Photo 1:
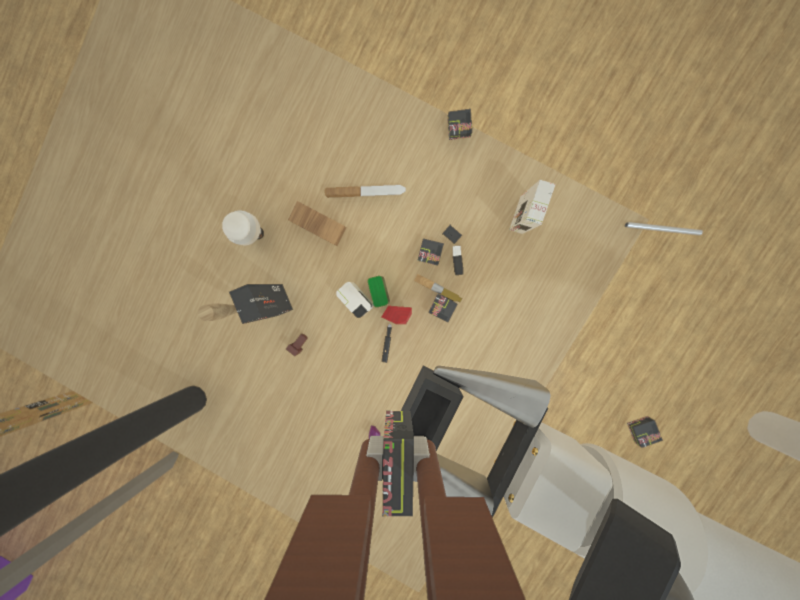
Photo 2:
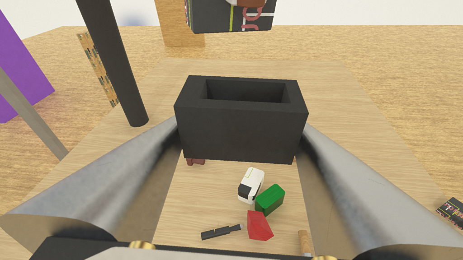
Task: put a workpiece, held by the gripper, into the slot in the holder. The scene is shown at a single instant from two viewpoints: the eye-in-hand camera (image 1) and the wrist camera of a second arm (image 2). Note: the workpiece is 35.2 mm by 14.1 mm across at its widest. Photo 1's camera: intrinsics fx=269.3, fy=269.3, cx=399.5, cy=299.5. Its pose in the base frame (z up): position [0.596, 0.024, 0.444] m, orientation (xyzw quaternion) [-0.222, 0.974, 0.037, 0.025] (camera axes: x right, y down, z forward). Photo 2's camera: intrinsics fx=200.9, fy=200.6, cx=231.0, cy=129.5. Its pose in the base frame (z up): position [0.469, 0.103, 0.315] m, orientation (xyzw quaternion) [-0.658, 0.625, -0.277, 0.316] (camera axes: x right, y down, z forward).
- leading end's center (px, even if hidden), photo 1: [397, 440]
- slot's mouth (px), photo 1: [426, 421]
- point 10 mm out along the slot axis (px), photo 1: [427, 428]
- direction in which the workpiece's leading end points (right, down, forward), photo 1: [-0.01, 0.02, 1.00]
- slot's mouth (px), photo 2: [245, 90]
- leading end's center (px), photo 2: [228, 27]
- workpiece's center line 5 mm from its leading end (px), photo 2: [229, 14]
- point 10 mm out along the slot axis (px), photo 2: [246, 69]
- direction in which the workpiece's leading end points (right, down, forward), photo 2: [-0.07, 0.73, 0.68]
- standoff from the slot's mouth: 22.4 mm
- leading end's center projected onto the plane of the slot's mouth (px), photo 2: [228, 74]
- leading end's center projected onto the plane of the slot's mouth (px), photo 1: [399, 422]

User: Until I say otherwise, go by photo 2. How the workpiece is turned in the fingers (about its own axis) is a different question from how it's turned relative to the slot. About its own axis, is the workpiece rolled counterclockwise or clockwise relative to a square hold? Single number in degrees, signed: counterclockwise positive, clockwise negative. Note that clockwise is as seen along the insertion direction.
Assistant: 0.0

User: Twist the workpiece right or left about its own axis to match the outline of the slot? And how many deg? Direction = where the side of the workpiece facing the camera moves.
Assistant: 24.8° left

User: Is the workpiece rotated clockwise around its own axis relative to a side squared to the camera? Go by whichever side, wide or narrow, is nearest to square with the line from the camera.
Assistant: no

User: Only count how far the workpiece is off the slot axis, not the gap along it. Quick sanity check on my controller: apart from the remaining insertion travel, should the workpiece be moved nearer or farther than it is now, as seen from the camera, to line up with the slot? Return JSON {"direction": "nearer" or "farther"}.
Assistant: {"direction": "nearer"}

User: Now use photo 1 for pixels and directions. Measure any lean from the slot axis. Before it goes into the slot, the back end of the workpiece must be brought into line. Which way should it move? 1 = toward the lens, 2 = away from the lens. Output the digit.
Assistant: 2

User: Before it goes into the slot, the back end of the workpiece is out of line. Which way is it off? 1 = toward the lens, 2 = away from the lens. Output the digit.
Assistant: 1
